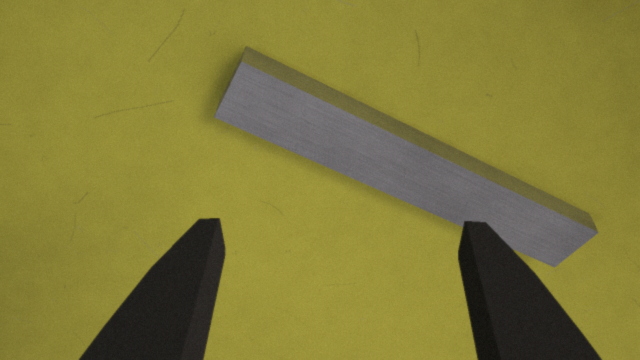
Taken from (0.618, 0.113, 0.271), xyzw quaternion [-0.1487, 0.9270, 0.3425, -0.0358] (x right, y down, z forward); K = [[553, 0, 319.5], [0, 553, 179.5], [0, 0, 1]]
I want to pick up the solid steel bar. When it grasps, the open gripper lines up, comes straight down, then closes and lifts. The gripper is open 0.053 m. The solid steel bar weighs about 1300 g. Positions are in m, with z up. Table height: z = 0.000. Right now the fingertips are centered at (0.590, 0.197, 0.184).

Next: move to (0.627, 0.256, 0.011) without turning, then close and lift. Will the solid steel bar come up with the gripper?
No.

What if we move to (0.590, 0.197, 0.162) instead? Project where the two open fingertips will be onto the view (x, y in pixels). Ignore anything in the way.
(237, 170) and (446, 172)

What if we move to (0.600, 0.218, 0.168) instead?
(180, 233) and (379, 235)
